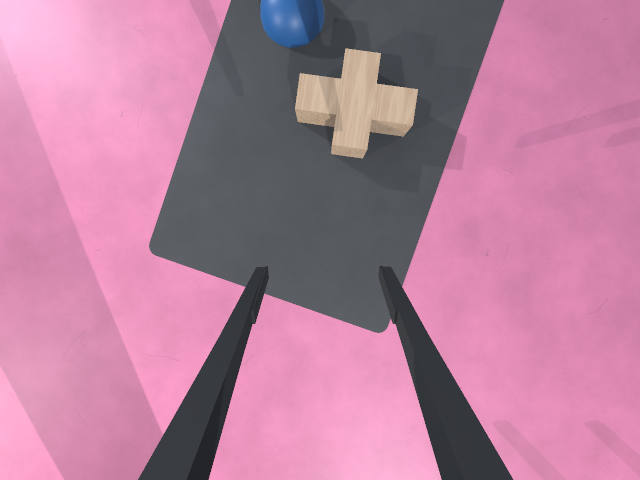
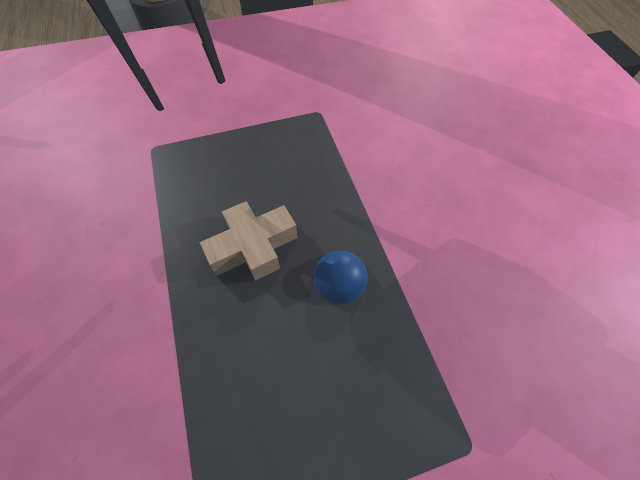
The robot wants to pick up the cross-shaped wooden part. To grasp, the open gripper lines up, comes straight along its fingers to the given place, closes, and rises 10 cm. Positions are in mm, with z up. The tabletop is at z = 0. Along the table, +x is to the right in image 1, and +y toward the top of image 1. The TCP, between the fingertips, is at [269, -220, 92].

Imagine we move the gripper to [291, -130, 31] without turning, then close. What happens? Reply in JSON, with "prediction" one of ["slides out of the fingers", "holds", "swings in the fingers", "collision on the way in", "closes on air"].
{"prediction": "closes on air"}

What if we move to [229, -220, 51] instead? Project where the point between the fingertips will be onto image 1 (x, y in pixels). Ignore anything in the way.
[263, 263]

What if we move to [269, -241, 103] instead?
[323, 316]

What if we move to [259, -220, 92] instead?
[303, 271]

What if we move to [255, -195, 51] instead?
[302, 226]

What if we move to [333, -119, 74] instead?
[433, 92]

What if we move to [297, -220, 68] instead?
[368, 266]

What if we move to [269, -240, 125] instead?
[323, 327]

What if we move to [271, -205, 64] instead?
[326, 240]
